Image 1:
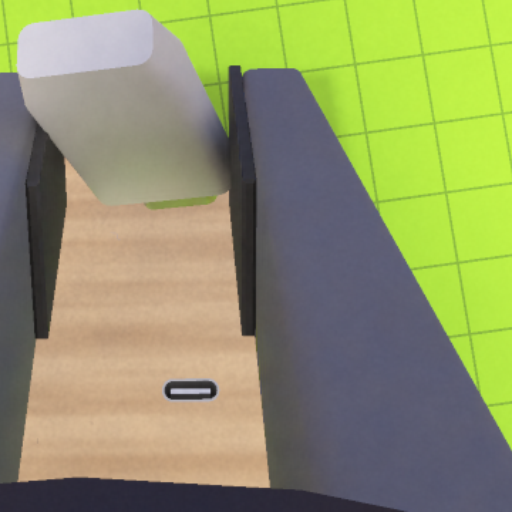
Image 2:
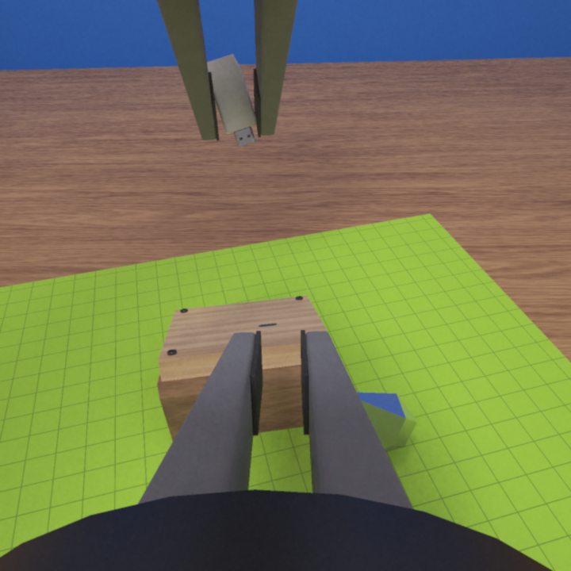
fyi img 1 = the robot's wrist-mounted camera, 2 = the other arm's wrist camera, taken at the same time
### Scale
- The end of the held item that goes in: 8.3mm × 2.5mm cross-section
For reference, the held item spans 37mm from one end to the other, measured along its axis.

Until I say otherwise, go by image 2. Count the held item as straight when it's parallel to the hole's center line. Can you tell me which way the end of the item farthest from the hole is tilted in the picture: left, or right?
Left
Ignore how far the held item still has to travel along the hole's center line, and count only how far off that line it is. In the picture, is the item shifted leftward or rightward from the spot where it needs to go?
It's shifted leftward.
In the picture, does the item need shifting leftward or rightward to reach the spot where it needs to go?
It needs shifting rightward.
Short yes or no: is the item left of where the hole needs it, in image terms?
Yes
